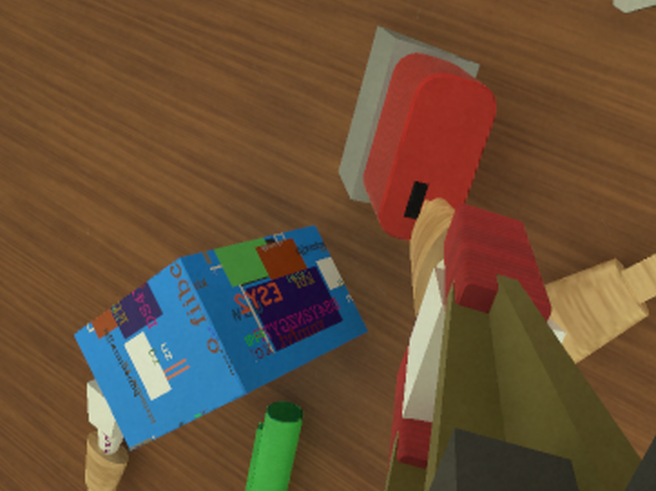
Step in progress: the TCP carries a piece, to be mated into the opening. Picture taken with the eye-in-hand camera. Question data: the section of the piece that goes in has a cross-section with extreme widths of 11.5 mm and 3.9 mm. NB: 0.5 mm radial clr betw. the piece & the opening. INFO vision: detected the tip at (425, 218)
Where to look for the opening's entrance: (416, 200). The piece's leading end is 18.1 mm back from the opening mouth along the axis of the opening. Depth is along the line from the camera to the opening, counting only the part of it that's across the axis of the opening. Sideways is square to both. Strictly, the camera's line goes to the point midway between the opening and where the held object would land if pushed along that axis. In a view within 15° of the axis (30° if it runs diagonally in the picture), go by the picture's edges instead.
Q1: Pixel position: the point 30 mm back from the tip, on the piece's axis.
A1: (439, 258)
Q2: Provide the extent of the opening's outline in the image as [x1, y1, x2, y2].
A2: [403, 180, 429, 219]
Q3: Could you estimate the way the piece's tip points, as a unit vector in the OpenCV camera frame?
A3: [-0.12, -0.42, 0.90]
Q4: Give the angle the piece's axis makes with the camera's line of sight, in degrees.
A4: 21°
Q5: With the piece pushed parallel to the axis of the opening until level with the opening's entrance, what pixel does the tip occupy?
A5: (412, 196)
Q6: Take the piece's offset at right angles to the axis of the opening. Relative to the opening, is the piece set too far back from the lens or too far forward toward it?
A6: Too far forward toward the lens, 2 mm.
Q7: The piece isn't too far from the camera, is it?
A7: No, it isn't.
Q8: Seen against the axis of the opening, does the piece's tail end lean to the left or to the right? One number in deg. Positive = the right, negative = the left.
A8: -4
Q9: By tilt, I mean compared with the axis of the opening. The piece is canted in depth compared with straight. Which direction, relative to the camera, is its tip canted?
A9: Away from the camera
